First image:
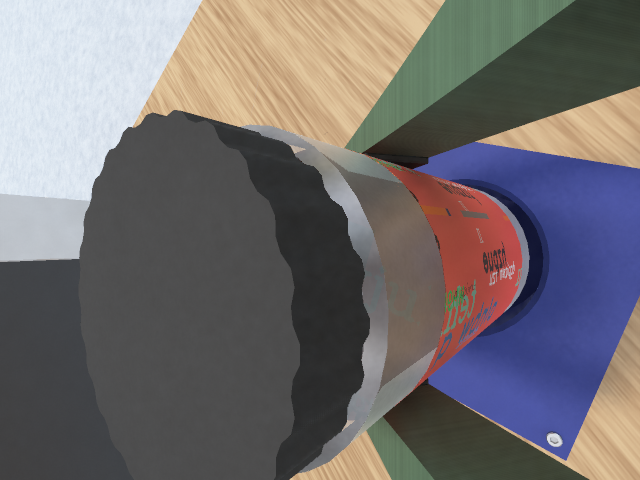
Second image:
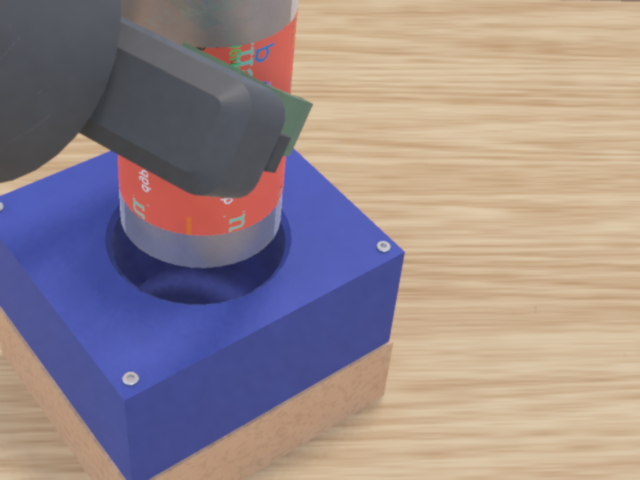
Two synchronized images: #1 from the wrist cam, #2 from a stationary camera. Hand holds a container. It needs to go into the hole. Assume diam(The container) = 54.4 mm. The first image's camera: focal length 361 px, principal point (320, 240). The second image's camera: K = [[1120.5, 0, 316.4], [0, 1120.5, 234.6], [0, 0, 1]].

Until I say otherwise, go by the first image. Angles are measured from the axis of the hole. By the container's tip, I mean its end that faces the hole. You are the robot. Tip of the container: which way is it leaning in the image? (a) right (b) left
a
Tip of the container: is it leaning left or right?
Right.
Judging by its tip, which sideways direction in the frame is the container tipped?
Right
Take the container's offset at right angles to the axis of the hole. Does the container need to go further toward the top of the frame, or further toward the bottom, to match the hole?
Further toward the bottom
